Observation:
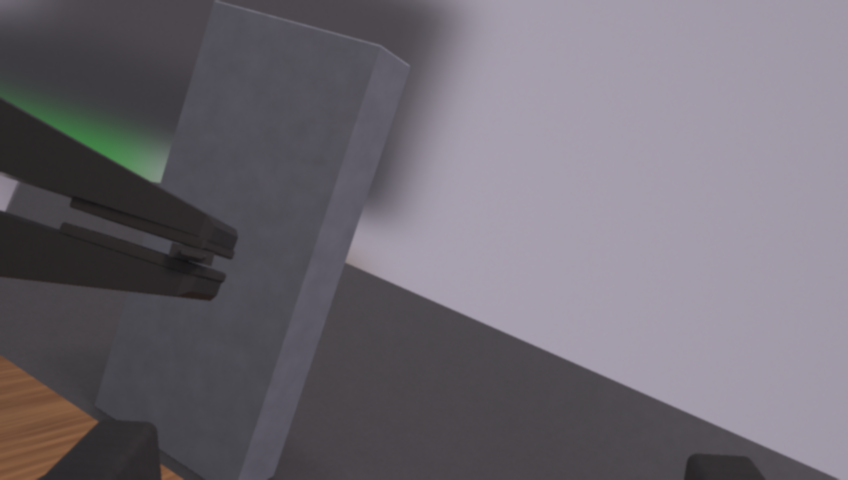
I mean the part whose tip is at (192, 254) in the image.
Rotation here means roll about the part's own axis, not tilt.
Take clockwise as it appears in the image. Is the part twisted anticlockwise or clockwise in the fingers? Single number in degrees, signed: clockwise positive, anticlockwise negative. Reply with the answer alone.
-4

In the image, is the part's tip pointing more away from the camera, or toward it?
toward
